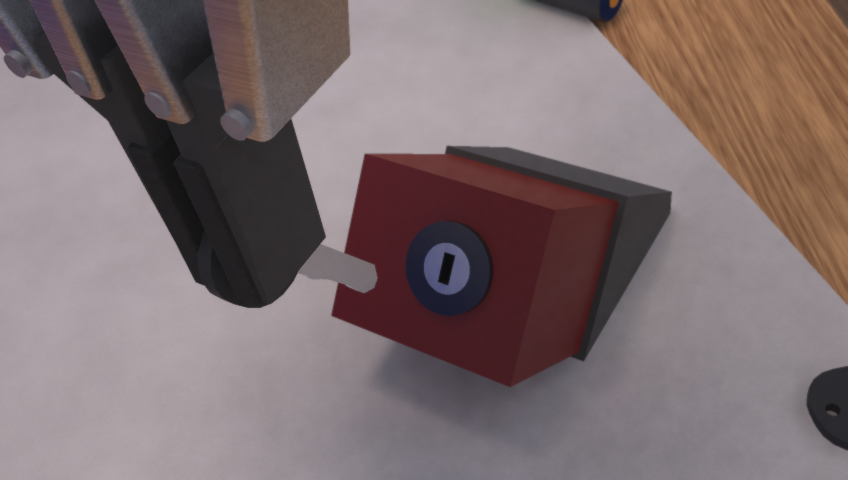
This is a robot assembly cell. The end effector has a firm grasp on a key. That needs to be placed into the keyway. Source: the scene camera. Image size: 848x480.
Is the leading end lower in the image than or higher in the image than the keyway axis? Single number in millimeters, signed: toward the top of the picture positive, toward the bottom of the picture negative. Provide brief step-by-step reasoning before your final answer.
Leading end at (371, 281), keyway at (446, 268)
Gap along the axis ≈ 34.9 mm
Pushed straight in, it lands at (442, 266)
Its miss has a component of 2.9 px toward the top of the picture
Scale that way ≈ 3.8 px/mm
Offset = 2.9 / 3.8 = 0.8 mm
=> 0.8
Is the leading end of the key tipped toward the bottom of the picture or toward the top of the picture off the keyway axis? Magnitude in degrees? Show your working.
Leading end at (371, 281)
20 mm back along its center line: (321, 263)
If it were straight, that would be at (321, 291)
The difference has a component of 27.8 px toward the top of the picture
At about 4.67 px/mm, that's 27.8 / 4.67 = 6.0 mm
Its back end leans asin(6.0 / 20) = 17° that way, so its leading end points toward the bottom of the picture
=> down, 17°
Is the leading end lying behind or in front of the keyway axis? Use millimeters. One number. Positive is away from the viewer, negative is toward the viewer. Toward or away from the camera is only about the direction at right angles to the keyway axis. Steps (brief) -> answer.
Leading end at (371, 281), keyway at (446, 268)
Gap along the axis ≈ 34.9 mm
Pushed straight in, it lands at (442, 266)
Its miss has a component of 3.9 px away from the viewer
Scale that way ≈ 3.33 px/mm
Offset = 3.9 / 3.33 = 1.2 mm
=> 1.2
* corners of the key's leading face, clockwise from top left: (368, 275), (377, 278), (374, 287), (365, 284)
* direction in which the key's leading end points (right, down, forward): [0.49, 0.22, 0.84]
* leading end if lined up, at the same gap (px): (376, 283)
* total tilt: 18°
